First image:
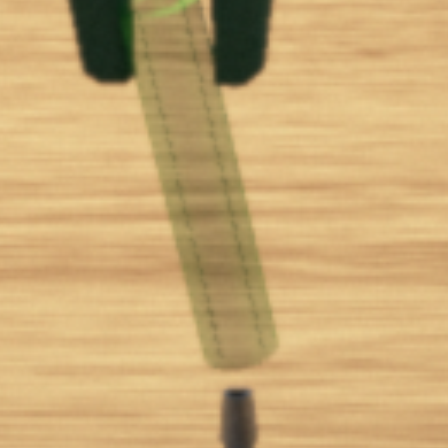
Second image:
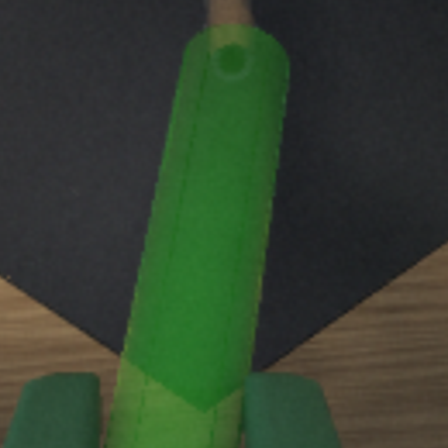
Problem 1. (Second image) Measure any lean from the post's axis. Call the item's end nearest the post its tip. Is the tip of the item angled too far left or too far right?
Too far right

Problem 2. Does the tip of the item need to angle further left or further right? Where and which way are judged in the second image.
Further left

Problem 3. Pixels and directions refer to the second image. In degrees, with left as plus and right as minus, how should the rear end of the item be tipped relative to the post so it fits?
-9°

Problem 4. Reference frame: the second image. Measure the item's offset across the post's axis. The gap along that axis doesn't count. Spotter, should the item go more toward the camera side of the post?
No

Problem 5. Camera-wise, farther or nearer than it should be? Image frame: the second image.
Nearer

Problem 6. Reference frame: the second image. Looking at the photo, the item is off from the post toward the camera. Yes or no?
Yes

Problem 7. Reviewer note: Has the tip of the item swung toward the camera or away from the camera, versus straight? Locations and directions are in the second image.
The tip has swung 10° toward the camera.

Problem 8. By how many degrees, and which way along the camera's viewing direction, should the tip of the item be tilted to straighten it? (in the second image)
10° away from the camera

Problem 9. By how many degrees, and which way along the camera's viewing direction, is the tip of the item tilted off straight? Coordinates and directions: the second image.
10° toward the camera
